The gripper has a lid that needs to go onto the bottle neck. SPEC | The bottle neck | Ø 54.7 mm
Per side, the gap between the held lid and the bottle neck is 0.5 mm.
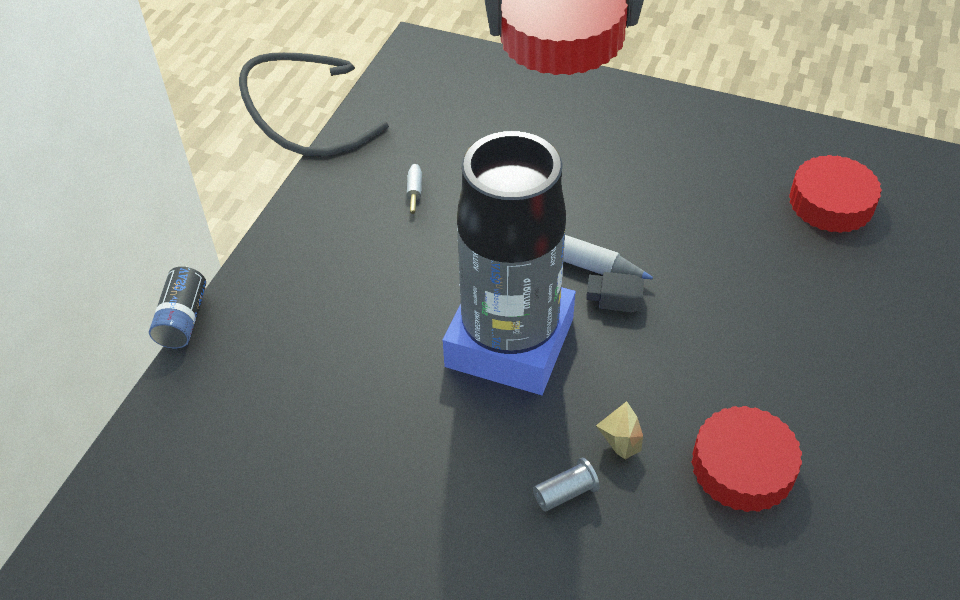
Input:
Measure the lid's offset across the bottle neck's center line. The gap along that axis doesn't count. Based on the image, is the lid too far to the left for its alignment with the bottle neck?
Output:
No

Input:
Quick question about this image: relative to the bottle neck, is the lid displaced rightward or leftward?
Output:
It's displaced rightward.

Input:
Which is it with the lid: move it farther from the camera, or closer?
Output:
Move it closer to the camera, 9.5 mm.

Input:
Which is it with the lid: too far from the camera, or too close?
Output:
Too far from the camera, 9.5 mm.

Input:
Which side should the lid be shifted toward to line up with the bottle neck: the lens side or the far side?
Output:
the lens side

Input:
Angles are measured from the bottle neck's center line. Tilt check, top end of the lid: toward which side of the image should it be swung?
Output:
Right

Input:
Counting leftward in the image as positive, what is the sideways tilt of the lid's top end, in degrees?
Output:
1.9°
